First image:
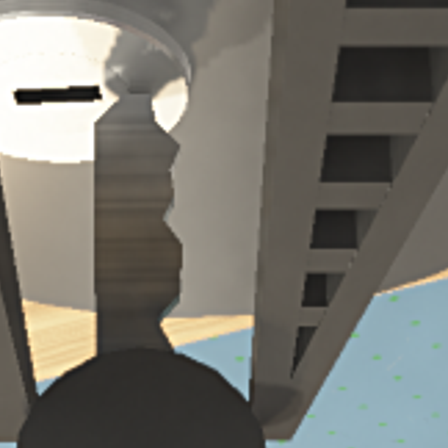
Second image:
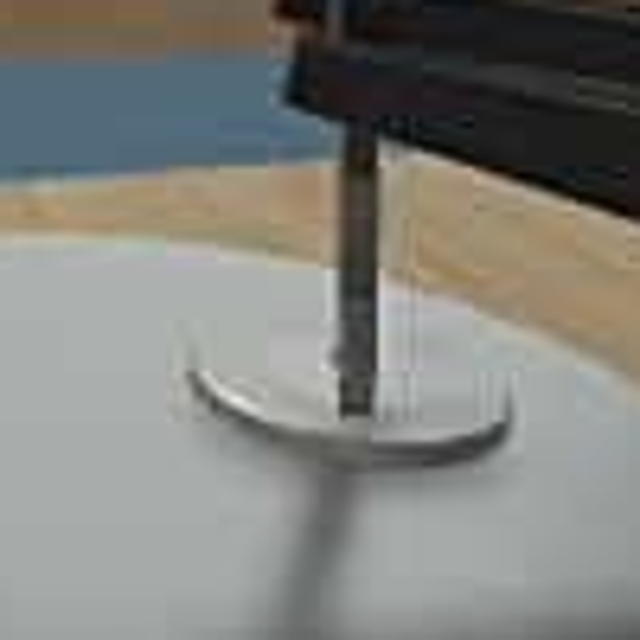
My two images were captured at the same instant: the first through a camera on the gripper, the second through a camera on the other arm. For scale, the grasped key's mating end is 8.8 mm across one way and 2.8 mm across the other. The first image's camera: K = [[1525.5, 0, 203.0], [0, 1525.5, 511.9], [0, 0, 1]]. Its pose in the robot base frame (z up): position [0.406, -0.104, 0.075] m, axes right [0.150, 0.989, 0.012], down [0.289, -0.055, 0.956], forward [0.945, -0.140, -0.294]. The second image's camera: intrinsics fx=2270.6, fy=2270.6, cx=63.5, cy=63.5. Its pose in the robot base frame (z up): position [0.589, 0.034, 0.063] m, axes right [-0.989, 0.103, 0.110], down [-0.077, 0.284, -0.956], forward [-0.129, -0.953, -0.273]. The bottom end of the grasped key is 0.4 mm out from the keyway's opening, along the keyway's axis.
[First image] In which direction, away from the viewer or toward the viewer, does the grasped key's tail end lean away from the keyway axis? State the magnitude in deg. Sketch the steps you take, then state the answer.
If it were straight, the grasped key would be seen about 58° from end-on
It's seen about 66° from end-on
Its tail end leans 66 - 58 = 8° away from the viewer, so its leading end points toward the viewer
Answer: 8° away
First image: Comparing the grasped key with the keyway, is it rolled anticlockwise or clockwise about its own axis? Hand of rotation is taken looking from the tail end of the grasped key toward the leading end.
clockwise
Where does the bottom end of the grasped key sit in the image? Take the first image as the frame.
(137, 99)
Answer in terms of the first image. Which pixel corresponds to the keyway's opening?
(57, 94)
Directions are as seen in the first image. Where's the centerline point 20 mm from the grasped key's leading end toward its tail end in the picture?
(139, 288)
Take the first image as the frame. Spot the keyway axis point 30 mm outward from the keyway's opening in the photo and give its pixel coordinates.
(52, 368)
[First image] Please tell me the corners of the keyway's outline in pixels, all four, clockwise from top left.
(10, 89), (99, 84), (103, 100), (16, 105)
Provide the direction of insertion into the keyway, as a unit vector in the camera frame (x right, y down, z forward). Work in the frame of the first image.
[-0.01, -0.96, 0.29]
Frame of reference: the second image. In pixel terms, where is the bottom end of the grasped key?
(356, 407)
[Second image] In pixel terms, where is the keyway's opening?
(352, 372)
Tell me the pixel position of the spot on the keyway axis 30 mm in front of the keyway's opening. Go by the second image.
(406, 30)
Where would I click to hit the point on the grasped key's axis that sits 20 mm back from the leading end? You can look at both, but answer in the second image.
(357, 173)
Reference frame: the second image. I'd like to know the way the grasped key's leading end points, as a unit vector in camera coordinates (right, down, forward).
[0.03, 0.96, 0.27]
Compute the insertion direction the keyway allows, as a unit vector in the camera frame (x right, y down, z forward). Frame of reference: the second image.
[-0.11, 0.96, 0.27]
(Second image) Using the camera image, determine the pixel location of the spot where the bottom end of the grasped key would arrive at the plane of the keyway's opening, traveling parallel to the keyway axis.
(355, 411)
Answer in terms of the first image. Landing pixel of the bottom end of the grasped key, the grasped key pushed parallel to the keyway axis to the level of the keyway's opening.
(137, 96)
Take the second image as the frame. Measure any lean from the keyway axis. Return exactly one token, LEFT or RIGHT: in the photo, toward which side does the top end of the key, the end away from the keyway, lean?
LEFT
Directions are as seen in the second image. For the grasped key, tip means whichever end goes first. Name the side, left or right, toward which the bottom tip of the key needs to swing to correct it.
left
